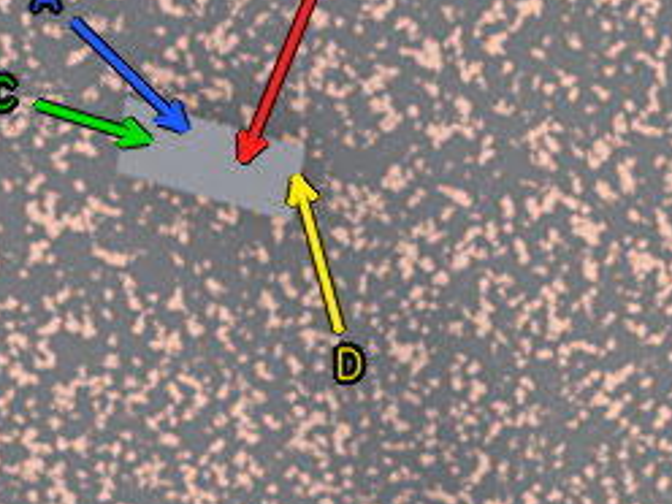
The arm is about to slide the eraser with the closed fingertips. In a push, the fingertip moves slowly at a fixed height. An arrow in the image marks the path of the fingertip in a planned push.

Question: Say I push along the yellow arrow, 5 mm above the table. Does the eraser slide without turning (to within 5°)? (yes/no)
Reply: no
